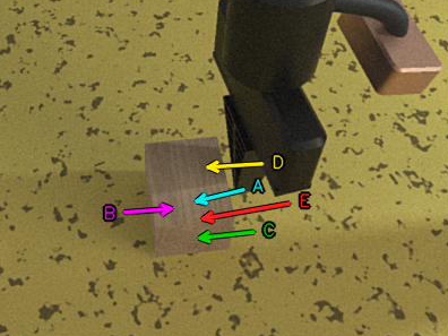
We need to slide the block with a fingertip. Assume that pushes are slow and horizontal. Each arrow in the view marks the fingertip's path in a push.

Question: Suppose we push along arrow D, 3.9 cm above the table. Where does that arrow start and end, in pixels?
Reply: From [261, 163] to [208, 167]

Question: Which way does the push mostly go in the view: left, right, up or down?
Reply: left

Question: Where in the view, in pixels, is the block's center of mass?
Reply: [186, 196]

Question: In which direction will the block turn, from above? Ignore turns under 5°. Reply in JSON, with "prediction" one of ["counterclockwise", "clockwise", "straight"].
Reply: {"prediction": "counterclockwise"}
